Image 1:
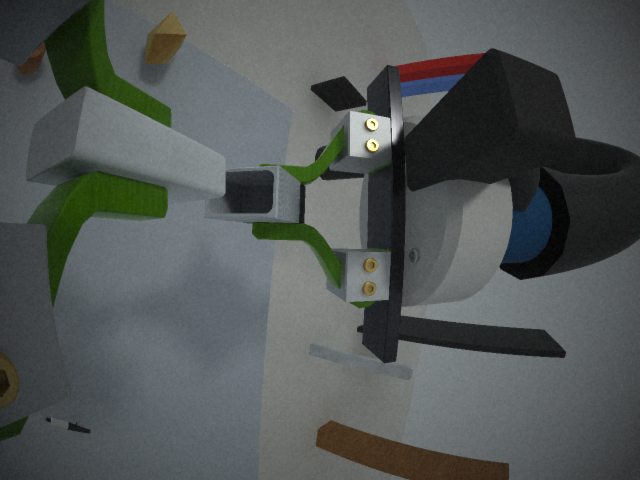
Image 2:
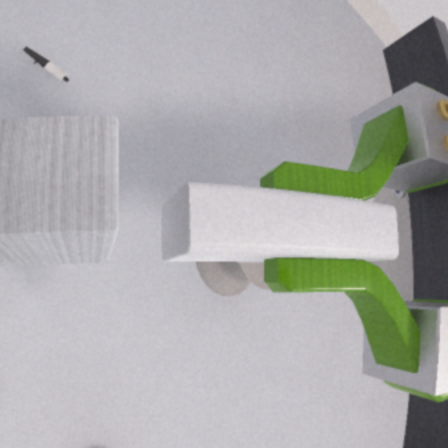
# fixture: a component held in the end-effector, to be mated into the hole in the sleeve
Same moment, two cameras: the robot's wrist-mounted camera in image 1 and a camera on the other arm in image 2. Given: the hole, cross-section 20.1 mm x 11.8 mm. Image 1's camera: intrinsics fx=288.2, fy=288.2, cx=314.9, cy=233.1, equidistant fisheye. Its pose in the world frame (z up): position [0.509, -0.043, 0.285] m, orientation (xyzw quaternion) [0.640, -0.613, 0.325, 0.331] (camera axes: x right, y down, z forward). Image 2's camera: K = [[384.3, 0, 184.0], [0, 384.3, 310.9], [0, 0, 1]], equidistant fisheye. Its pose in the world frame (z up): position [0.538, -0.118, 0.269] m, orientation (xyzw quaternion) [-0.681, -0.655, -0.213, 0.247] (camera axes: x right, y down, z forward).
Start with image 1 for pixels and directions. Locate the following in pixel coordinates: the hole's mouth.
(239, 192)
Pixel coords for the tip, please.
(194, 180)
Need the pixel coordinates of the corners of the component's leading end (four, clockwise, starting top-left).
(167, 167), (226, 154), (226, 196), (166, 205)
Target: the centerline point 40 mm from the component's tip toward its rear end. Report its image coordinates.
(55, 138)
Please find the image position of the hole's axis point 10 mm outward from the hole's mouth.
(221, 186)
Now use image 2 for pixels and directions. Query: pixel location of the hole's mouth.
(112, 200)
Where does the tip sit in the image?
(172, 226)
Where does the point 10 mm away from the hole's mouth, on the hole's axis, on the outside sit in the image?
(181, 201)
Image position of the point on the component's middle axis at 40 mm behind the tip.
(362, 236)
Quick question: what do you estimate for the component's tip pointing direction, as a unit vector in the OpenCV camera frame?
[-0.97, 0.04, -0.26]
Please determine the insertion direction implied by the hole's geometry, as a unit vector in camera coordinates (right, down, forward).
[-0.97, 0.04, -0.24]
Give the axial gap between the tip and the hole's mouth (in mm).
10.3 mm
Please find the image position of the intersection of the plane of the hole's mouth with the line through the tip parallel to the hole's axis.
(109, 226)
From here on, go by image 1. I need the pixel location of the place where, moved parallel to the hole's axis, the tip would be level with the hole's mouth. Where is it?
(214, 187)
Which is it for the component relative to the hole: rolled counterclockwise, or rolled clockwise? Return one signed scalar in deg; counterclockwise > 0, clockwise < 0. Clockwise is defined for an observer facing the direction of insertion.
5
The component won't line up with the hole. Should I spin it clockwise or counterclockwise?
Spin it 5° clockwise.
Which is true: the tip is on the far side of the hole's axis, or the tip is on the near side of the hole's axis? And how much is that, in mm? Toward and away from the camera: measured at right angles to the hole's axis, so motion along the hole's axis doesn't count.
far side, 8.2 mm
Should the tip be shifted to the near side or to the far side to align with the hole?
near side
